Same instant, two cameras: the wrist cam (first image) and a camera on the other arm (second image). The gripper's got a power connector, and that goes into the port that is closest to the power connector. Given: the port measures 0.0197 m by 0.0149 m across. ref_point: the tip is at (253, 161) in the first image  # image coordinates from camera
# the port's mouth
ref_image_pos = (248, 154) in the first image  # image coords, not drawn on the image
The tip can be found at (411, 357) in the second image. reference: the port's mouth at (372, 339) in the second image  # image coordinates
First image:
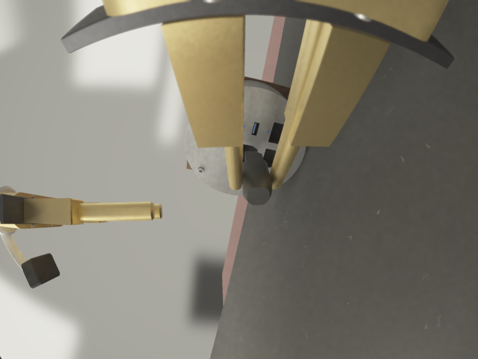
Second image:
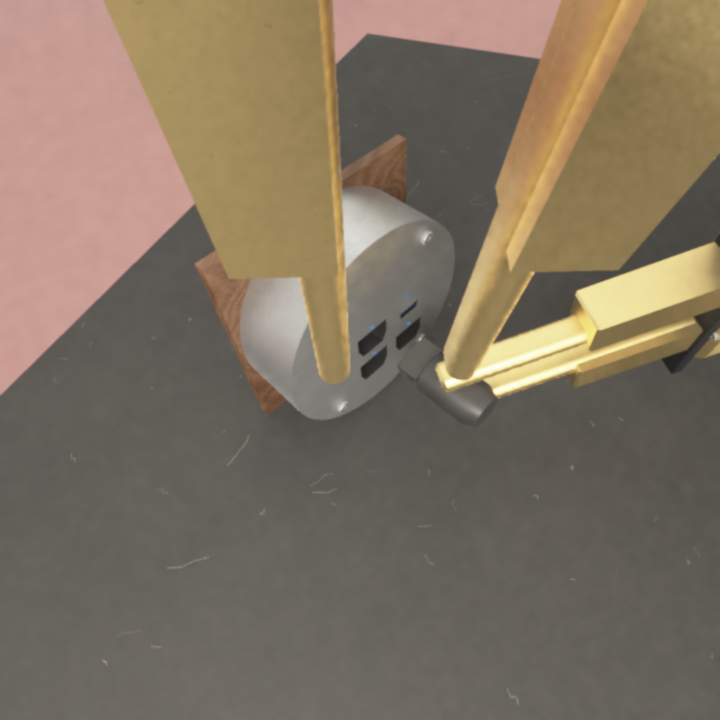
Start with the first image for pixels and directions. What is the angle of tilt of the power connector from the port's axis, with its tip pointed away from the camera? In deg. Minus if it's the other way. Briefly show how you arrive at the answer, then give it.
If it were straight, the power connector would be seen about 32° from end-on
It's seen about 31° from end-on
Its tail end leans 32 - 31 = 1° toward the camera, so its tip points away from the camera
=> 1
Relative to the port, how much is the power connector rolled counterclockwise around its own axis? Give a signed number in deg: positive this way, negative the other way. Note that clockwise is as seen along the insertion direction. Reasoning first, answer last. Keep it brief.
Across its tip, its midline runs from (244, 161) to (261, 160)
Matched to the port, that would run from (245, 159) to (261, 162)
So it's rolled about 13° counterclockwise
=> 13
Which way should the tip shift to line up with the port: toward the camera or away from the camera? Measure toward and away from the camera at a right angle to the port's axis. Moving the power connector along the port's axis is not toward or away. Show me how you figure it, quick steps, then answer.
The first image: tip at (253, 161), port at (248, 154)
The second image: tip at (411, 357), port at (372, 339)
Let g be the gap along the axis, d the offset away from the first image's camera, and s the offset to the right in the first image
s ≈ 3.6 mm
In the first image it looks 5.5 mm out along the axis: 0.5 g + 0.87 d - 0.02 s = 5.5
In the second image it looks 20.3 mm out along the axis: 0.89 g - 0.05 d + 0.44 s = 20.3
Solving: g = 20.7 mm, d = -5.5 mm
=> Away
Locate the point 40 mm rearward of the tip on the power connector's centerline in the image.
(257, 192)
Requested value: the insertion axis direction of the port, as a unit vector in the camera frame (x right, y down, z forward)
[-0.02, -0.60, 0.80]
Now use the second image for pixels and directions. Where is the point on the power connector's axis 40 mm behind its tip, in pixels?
(478, 406)
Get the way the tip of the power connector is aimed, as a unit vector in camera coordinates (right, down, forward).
[-0.70, -0.56, 0.44]
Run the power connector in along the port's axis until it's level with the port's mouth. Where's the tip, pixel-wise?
(381, 334)
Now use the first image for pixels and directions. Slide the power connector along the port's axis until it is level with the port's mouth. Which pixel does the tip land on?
(251, 149)
